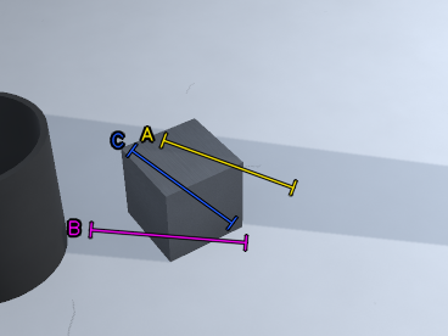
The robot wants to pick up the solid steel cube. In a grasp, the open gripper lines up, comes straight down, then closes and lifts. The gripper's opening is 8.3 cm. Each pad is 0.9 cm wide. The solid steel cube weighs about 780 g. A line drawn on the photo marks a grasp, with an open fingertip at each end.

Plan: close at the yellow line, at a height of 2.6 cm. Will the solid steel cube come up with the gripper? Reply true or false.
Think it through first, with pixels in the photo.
Open fingertips: (163, 140) and (293, 187)
Way in: clear.
The fingers overlap it by 2.1 cm from their tips.
They meet a corner or a slope.
That's too steep for friction to hold.
Answer: false
